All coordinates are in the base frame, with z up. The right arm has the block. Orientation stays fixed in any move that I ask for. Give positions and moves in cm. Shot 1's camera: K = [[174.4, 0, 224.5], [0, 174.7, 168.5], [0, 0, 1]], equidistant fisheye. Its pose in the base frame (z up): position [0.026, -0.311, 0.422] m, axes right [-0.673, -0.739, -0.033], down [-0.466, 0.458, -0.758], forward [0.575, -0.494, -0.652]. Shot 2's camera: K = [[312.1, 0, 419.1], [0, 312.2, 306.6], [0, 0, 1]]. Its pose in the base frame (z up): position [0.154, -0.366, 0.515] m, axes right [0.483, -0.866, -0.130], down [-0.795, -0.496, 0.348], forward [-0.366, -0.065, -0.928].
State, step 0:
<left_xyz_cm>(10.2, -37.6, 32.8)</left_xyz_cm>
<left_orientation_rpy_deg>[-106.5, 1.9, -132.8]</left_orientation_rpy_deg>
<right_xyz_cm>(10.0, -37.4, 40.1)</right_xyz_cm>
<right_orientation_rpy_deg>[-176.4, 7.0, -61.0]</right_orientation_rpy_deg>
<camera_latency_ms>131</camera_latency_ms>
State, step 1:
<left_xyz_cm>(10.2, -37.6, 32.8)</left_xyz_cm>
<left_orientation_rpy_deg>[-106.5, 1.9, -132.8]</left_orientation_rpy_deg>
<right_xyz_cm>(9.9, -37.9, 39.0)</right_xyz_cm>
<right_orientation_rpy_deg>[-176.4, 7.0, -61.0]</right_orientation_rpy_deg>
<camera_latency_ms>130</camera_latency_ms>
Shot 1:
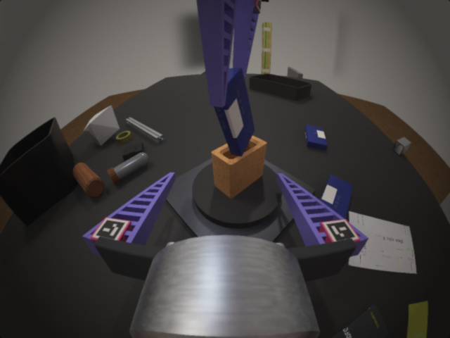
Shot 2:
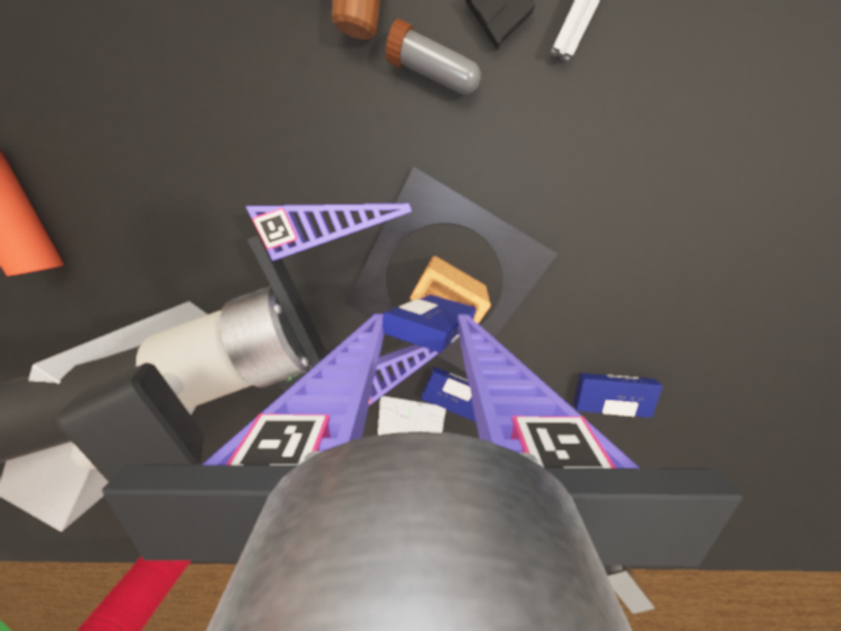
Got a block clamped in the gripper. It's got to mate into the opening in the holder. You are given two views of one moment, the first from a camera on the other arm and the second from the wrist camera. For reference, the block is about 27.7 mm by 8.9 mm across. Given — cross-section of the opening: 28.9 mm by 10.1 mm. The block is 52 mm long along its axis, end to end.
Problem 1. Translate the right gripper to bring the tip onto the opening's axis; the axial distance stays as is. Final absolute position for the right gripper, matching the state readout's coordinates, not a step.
(10.0, -37.7, 39.0)
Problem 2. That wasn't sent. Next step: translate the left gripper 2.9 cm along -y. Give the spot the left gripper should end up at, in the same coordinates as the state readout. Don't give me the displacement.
(10.2, -40.5, 32.8)
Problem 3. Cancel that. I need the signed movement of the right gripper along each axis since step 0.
(-0.1, -0.5, -1.1)
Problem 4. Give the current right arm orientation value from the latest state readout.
[-176.4, 7.0, -61.0]
